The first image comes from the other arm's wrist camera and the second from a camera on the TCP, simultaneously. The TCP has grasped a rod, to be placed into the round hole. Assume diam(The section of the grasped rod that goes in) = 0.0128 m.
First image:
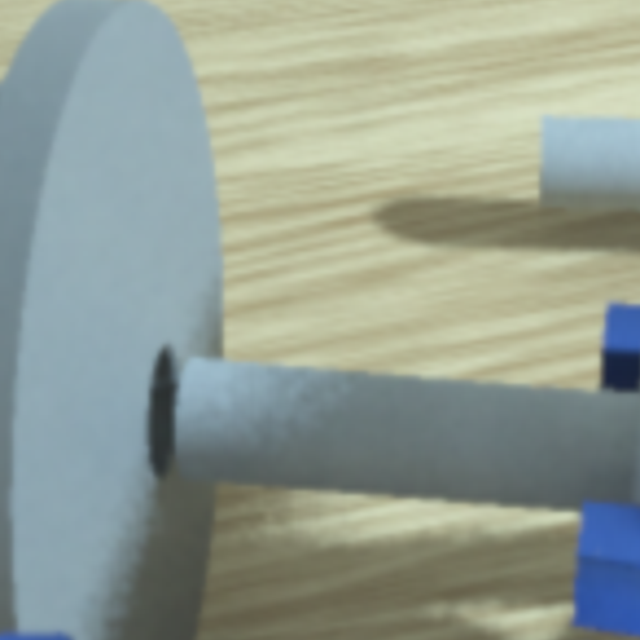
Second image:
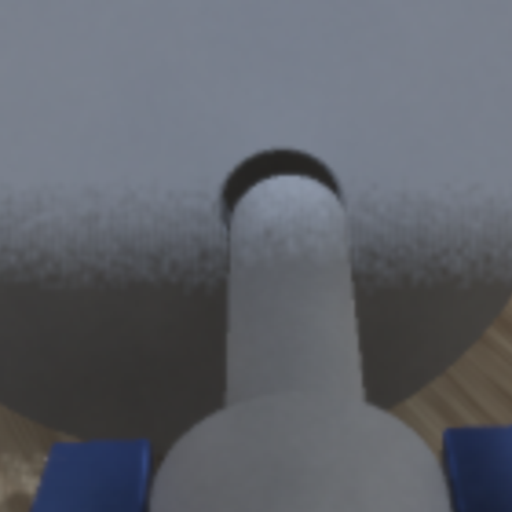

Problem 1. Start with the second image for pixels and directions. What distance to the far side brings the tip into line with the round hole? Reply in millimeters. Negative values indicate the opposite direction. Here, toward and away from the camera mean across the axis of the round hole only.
-1.3
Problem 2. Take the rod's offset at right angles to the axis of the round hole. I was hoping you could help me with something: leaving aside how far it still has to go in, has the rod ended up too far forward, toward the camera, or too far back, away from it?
back
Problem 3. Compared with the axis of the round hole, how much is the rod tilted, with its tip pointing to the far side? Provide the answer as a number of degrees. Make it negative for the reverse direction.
0
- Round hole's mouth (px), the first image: [164, 412]
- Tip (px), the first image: [189, 419]
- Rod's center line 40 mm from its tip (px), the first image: [565, 450]
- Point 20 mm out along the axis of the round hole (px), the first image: [352, 428]
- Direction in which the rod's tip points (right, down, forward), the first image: [-0.99, -0.09, 0.05]
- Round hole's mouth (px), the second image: [280, 208]
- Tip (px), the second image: [288, 228]
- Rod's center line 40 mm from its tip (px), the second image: [296, 452]
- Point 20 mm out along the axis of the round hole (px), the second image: [283, 304]
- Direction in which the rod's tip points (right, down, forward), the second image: [0.02, -0.66, 0.75]
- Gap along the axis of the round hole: 2.4 mm
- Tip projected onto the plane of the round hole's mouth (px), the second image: [287, 218]
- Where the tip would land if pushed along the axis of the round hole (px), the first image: [167, 417]
